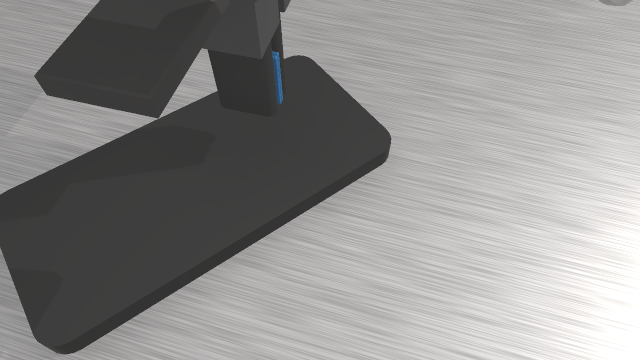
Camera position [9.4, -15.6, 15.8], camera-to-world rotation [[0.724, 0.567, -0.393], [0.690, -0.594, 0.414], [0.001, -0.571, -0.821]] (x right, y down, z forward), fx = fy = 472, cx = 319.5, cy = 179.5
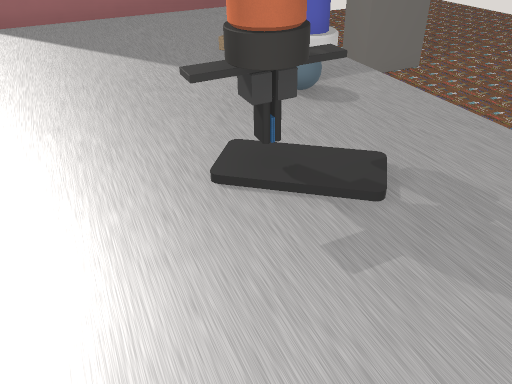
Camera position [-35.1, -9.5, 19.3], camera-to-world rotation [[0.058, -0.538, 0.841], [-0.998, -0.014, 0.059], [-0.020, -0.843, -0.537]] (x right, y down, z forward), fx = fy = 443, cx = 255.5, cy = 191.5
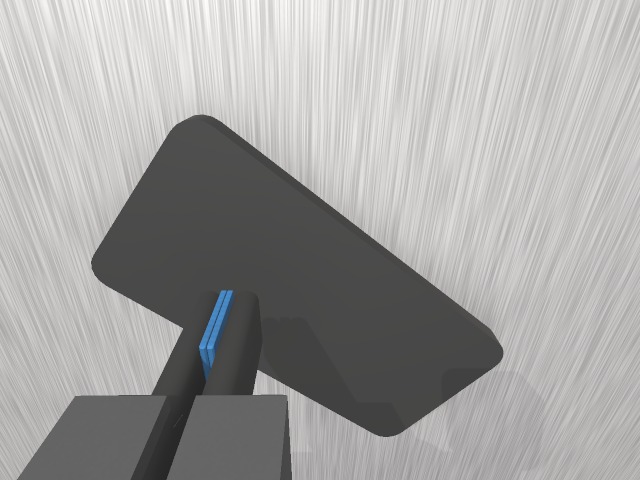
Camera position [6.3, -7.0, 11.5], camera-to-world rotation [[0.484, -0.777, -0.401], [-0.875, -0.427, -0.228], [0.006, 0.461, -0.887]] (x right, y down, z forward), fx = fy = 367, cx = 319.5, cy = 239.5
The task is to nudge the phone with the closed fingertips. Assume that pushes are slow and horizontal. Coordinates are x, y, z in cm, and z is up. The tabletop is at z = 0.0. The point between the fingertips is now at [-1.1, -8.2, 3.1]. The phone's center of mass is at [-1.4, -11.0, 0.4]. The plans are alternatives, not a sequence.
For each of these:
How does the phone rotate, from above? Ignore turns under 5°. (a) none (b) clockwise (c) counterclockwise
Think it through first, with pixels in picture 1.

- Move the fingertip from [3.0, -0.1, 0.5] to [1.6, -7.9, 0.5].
Center of mass: [203, 177]
Path: [452, 89] to [310, 172]
Looking along the push, its line passes 2.3 cm left of the center of mass.
Pushing on the left turns it clockwise.
Answer: b

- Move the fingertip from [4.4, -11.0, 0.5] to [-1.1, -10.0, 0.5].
Center of mass: [203, 177]
Path: [305, 272] to [225, 165]
Looking along the push, its line passes 1.0 cm right of the center of mass.
Pushing on the right turns it counterclockwise.
Answer: c

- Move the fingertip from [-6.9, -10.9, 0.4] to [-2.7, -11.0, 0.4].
Center of mass: [203, 177]
Path: [127, 105] to [181, 160]
Looking along the push, its line passes 0.1 cm right of the center of mass.
That leaves almost no lever to turn it.
Answer: a

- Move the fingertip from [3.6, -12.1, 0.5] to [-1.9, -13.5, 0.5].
Center of mass: [203, 177]
Path: [265, 277] to [140, 207]
Looking along the push, its line passes 2.3 cm left of the center of mass.
Pushing on the left turns it clockwise.
Answer: b
